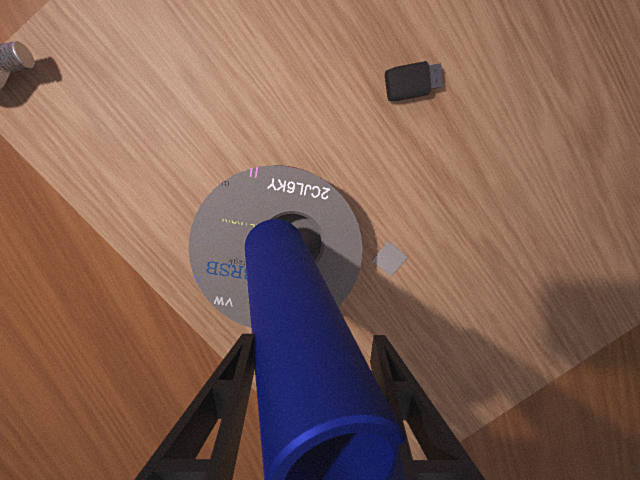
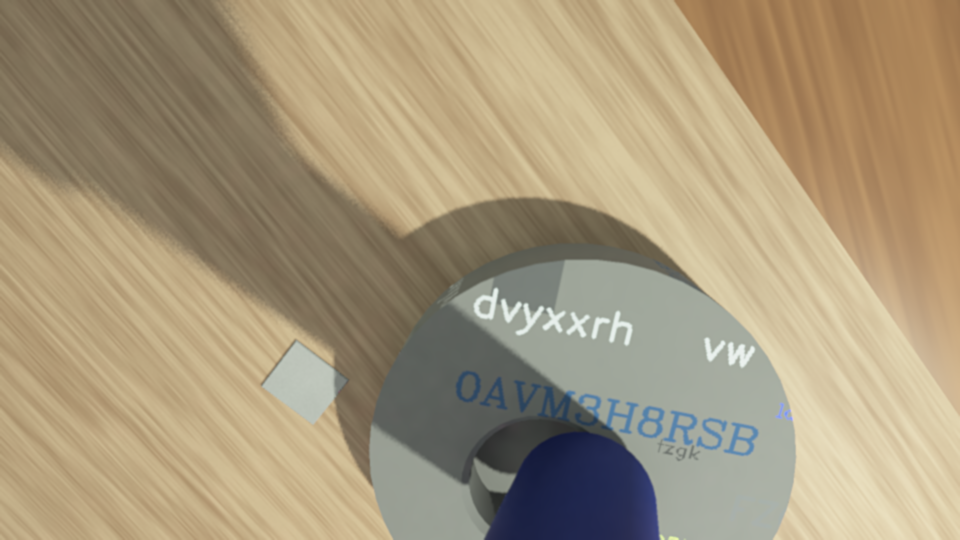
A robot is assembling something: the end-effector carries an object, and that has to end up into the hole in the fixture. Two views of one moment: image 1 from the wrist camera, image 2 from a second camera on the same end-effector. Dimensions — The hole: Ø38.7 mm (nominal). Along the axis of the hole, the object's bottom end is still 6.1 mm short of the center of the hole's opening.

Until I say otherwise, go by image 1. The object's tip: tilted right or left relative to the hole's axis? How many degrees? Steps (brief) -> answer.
Tip at (274, 246)
50 mm back along its center line: (286, 287)
If it were straight, that would be at (266, 272)
The difference has a component of 18.7 px right
At about 2.06 px/mm, that's 18.7 / 2.06 = 9.1 mm
Its rear end leans asin(9.1 / 50) = 10° that way, so its tip points left
Final answer: Left, 10 degrees

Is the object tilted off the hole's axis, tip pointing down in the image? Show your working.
Tip at (274, 246)
50 mm back along its center line: (286, 287)
If it were straight, that would be at (266, 272)
The difference has a component of 15.9 px down in the image
At about 1.93 px/mm, that's 15.9 / 1.93 = 8.2 mm
Its rear end leans asin(8.2 / 50) = 9° that way, so its tip points up in the image
Final answer: No

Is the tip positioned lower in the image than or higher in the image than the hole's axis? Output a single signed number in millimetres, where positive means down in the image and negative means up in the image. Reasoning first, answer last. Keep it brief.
Tip at (274, 246), hole at (292, 243)
Gap along the axis ≈ 6.1 mm
Pushed straight in, it lands at (275, 244)
Its miss has a component of 0.5 px down in the image
Scale that way ≈ 1.49 px/mm
Offset = 0.5 / 1.49 = 0.3 mm
Final answer: 0.3

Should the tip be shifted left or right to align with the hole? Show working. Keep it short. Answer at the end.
Tip at (274, 246), hole at (292, 243)
Gap along the axis ≈ 6.1 mm
Pushed straight in, it lands at (275, 244)
Its miss has a component of 17.3 px left
Scale that way ≈ 1.54 px/mm
Offset = 17.3 / 1.54 = 11.2 mm
Final answer: Right
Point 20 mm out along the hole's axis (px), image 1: (291, 251)
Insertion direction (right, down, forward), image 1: [-0.06, -0.23, 0.97]
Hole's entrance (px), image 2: (539, 488)
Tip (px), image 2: (583, 501)
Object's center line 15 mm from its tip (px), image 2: (578, 528)
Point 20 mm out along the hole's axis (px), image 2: (541, 535)
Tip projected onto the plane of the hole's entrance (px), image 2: (580, 488)
